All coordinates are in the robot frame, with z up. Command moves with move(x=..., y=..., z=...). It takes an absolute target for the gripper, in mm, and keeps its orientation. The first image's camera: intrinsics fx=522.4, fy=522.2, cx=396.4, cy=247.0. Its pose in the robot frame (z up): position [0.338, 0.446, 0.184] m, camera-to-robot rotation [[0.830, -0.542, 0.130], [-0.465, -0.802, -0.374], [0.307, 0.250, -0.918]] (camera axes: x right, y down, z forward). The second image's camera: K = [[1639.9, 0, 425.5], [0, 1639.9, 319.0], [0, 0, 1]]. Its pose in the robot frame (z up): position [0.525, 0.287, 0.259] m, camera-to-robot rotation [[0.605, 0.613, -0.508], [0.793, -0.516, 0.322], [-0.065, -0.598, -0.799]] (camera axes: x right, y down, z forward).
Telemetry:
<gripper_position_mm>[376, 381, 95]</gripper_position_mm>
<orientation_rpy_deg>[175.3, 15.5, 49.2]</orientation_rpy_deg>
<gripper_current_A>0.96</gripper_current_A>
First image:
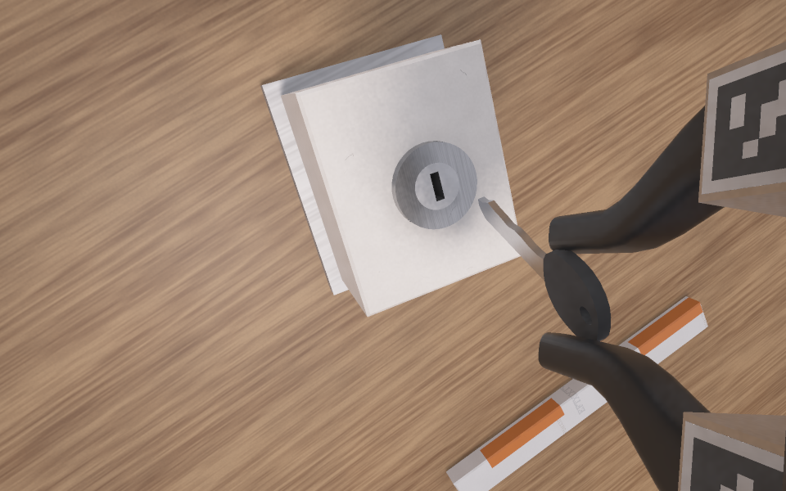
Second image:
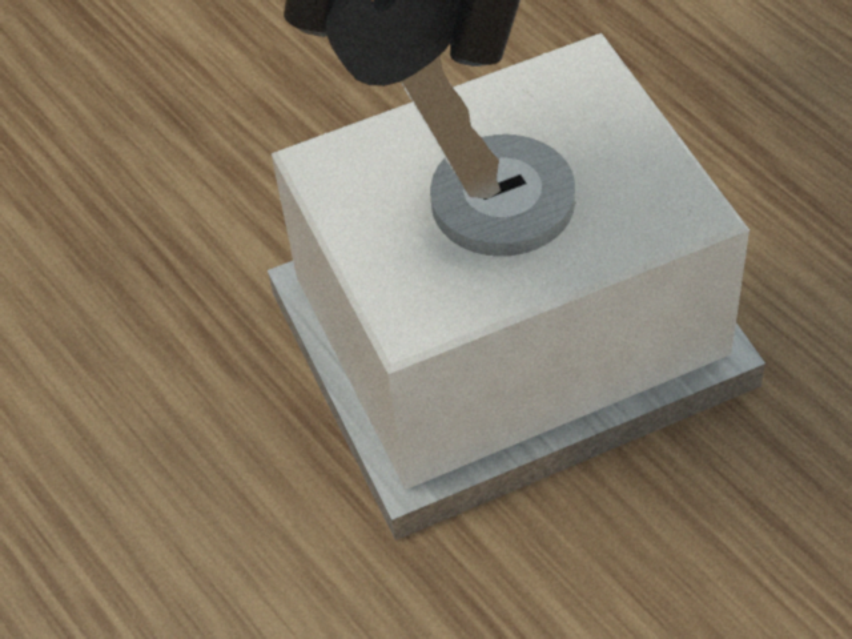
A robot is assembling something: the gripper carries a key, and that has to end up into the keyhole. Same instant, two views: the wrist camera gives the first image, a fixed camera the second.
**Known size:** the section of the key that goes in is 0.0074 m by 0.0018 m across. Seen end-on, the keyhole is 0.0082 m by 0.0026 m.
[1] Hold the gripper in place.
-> move(x=376, y=381, z=95)
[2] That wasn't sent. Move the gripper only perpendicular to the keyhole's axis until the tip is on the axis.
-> move(x=370, y=388, z=95)
